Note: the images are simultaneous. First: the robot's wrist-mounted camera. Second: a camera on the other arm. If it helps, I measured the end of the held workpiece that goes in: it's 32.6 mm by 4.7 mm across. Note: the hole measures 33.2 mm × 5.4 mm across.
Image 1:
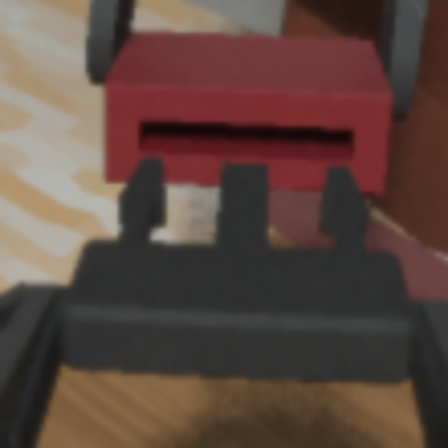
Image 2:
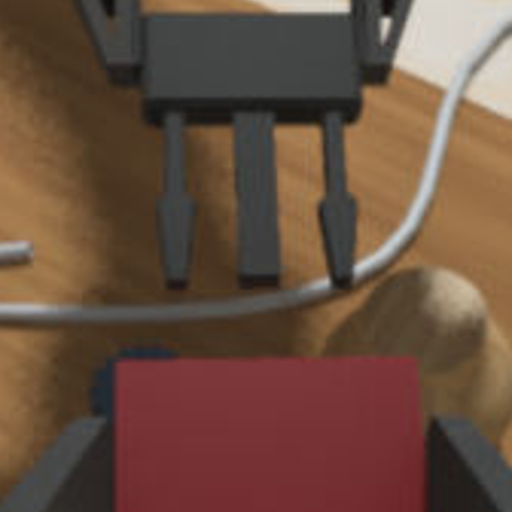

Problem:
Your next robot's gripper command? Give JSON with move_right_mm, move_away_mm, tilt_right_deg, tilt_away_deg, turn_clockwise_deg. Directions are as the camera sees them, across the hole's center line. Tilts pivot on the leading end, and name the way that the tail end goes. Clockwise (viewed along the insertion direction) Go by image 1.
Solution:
{"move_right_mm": 0.0, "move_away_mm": 0.0, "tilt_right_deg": 0, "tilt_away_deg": 0, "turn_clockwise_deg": 0}
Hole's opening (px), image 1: [246, 140]
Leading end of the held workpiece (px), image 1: [244, 177]
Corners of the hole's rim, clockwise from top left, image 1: [138, 119], [355, 128], [353, 161], [137, 152]
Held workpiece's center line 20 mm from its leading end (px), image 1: [242, 235]
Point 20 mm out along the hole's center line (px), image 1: [244, 189]
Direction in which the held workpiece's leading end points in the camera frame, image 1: [0.02, -0.35, 0.94]
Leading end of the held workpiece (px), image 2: [260, 283]
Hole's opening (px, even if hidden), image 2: [264, 376]
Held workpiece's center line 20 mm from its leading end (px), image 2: [255, 170]
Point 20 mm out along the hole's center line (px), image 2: [258, 257]
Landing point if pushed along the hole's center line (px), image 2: [264, 376]
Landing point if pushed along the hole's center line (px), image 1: [246, 140]
